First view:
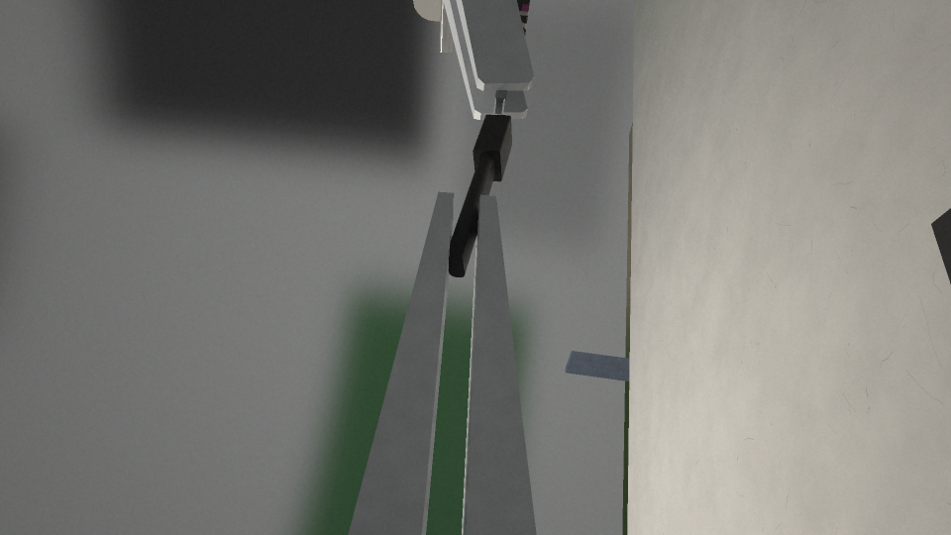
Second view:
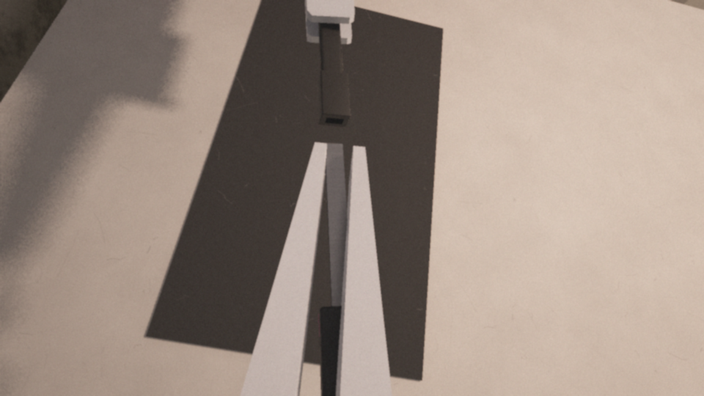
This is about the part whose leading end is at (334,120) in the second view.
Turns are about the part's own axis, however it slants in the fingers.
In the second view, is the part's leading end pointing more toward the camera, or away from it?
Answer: toward
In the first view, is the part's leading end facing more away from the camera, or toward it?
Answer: away
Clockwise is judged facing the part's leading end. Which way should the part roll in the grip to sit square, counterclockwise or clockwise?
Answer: counterclockwise
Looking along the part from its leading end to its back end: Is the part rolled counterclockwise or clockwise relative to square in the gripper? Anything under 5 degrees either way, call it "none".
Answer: clockwise
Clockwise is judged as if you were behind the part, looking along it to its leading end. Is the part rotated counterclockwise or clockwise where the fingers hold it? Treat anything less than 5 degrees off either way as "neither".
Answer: counterclockwise
